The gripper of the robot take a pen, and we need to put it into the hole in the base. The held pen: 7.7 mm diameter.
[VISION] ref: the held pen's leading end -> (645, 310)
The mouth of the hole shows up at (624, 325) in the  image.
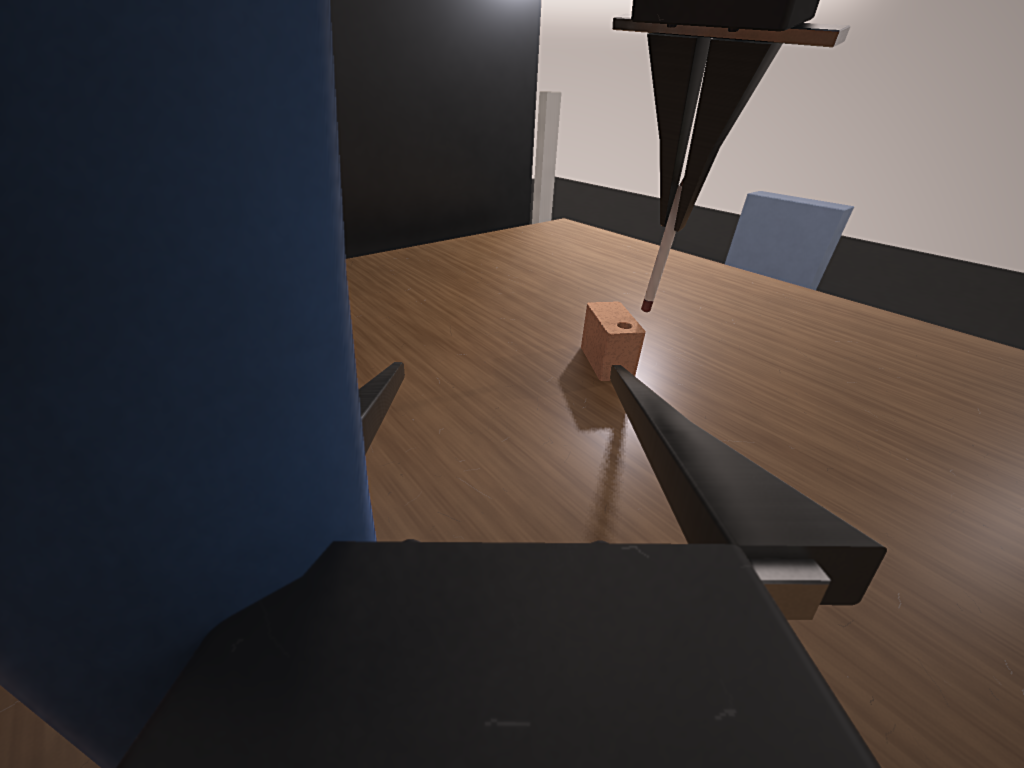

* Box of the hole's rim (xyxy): [617, 322, 631, 328]
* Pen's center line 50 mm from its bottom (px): (664, 251)
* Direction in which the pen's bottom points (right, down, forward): [-0.07, 0.76, 0.64]
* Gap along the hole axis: 6 mm
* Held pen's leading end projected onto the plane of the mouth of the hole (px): (644, 317)
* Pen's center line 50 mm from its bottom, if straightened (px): (659, 248)
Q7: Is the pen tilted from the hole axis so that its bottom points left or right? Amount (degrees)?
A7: Left, 4°
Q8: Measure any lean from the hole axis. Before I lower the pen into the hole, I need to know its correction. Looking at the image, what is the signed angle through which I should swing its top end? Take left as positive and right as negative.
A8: 4°
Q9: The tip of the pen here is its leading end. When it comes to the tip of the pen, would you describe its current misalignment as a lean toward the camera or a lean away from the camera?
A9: Away
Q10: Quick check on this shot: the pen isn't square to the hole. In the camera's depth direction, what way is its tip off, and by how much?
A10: Away from the camera, 5°
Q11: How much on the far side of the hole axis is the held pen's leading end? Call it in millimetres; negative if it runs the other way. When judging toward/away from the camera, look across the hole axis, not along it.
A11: 22
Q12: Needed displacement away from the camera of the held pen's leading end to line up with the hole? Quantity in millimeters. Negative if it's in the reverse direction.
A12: -22
